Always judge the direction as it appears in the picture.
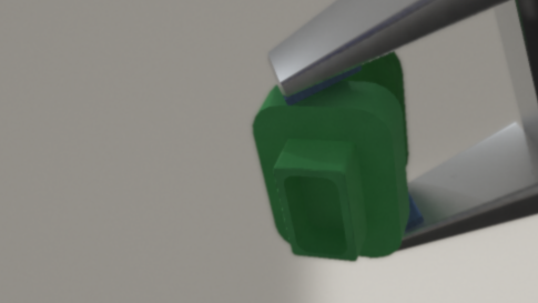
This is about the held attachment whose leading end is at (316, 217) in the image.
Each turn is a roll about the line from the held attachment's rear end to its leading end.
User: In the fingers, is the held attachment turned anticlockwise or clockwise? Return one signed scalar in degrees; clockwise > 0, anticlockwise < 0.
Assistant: 12.3
